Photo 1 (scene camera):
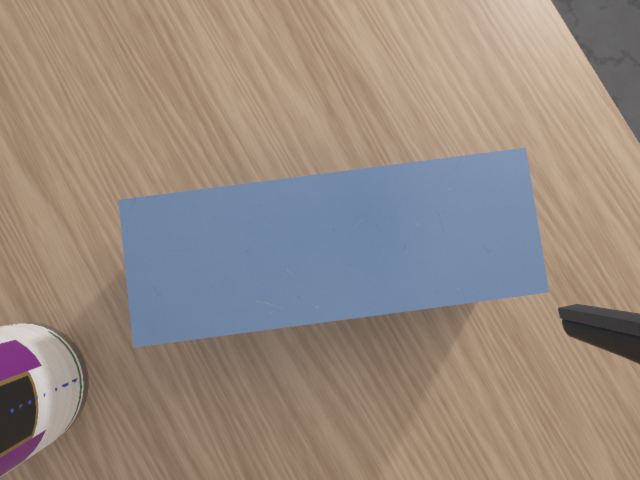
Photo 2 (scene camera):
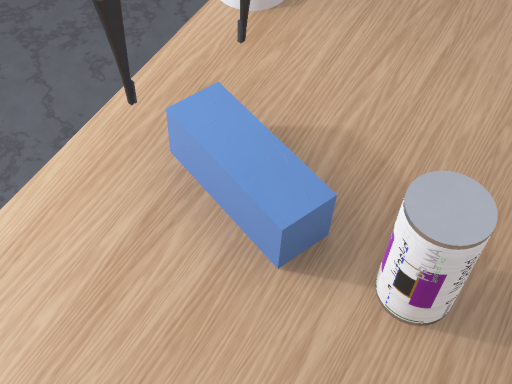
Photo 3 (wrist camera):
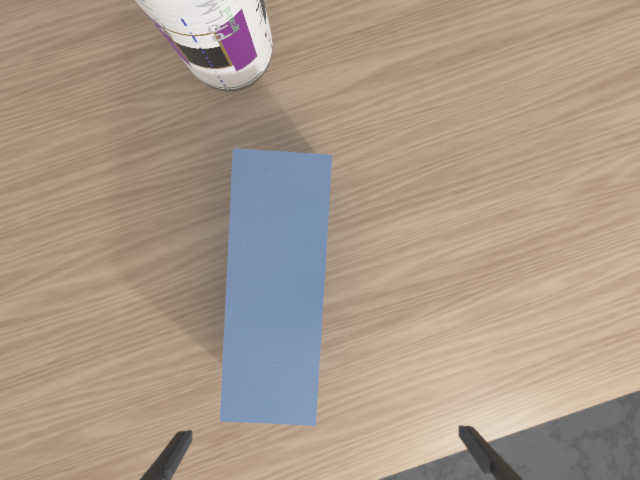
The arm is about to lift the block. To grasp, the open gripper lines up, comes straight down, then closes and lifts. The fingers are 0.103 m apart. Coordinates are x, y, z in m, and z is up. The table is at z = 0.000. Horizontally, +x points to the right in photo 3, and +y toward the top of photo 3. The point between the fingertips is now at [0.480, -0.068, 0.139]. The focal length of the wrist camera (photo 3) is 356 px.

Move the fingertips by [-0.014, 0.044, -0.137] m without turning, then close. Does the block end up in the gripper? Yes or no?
Yes
